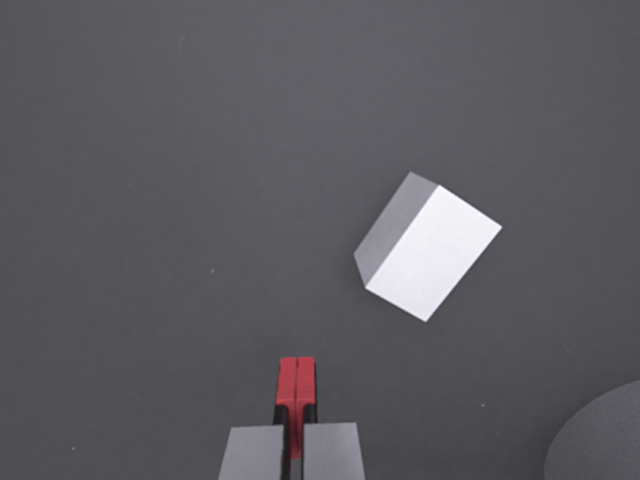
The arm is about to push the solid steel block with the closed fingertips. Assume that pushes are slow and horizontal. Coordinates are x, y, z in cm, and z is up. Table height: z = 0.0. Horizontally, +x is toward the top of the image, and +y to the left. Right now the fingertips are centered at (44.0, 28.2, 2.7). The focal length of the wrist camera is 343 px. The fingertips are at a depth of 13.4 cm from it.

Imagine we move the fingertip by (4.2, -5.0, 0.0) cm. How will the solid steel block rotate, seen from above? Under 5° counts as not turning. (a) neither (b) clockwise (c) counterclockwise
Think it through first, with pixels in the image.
The push goes from (298, 384) to (435, 286).
In the image, it goes mostly right.
The center of mass is at (417, 242). Projected to the push's height, it's at (427, 253).
The push's line passes below the center of mass.
Pushing right, below the center of mass, turns it counterclockwise.
Answer: c

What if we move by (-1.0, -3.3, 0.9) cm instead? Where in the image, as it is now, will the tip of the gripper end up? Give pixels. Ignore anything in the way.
(385, 420)
